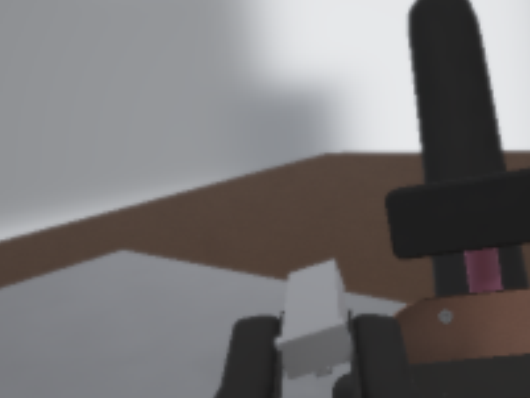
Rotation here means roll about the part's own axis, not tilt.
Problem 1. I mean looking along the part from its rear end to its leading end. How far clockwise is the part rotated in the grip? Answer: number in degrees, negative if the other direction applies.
-18
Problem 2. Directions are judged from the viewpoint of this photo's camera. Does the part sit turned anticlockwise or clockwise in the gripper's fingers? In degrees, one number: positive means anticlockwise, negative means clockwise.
18
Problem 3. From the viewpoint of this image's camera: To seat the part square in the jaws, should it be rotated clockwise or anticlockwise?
clockwise
